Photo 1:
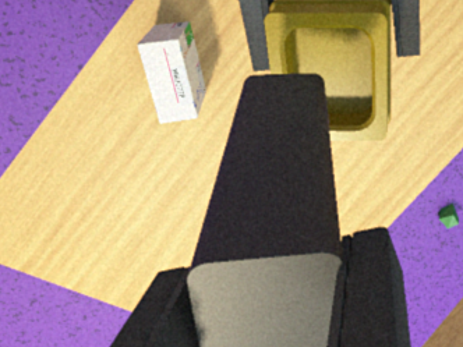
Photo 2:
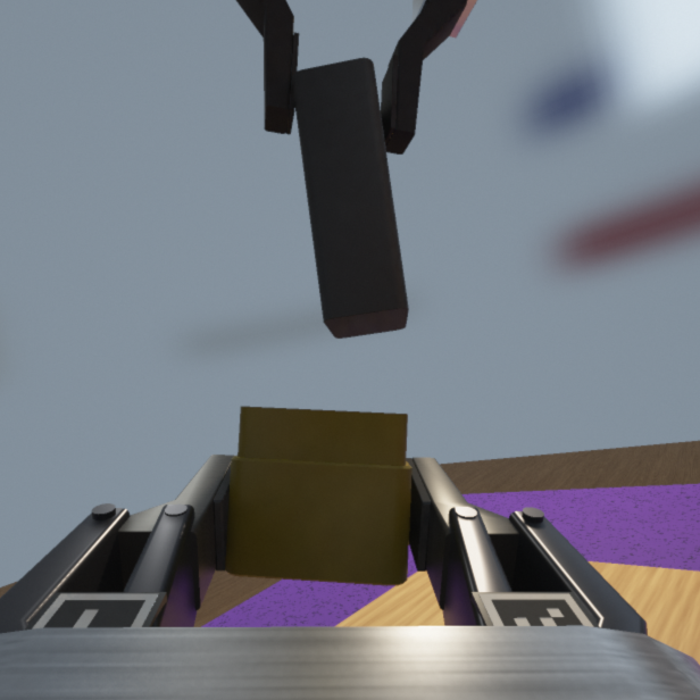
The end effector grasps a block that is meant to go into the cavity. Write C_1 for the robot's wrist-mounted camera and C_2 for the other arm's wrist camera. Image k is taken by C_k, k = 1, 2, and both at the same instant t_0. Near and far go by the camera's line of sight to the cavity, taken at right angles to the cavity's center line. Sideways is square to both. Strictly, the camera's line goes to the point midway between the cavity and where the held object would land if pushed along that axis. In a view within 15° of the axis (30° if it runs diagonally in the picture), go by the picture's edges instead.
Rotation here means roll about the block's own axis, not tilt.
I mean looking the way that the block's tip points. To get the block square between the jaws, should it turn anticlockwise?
Yes

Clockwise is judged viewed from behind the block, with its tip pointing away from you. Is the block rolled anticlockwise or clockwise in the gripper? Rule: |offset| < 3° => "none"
Clockwise

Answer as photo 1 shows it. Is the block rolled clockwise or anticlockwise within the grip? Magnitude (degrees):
Clockwise, 18°

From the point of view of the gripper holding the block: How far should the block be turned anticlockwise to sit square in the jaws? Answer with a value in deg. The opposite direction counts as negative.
18
